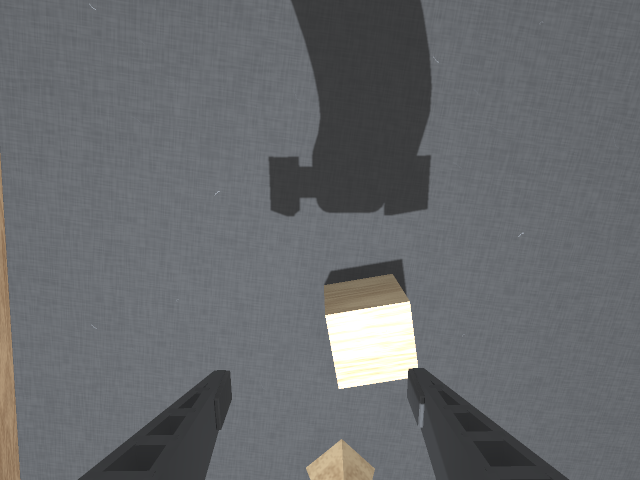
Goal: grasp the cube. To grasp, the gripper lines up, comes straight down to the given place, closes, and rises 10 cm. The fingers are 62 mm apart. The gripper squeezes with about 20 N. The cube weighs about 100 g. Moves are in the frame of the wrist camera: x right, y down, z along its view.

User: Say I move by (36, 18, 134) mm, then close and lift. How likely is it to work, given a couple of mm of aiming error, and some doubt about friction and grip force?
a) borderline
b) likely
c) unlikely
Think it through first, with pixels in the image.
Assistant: Open fingertips: (326, 335) and (412, 334)
Their height above the table: 34 mm
Way in: clear.
The fingers overlap it by 21 mm from their tips.
Width at the pads: 57 mm
Once gripped, the pads press on it about 10° from head-on.
Weight: about 100 g
Center of mass: (367, 327), 3 mm horizontally from the middle of where it's gripped
The pads can hold that.
Answer: b

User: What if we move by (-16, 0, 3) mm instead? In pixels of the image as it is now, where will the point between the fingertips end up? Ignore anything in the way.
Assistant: (276, 379)

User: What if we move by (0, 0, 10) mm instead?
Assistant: (319, 372)
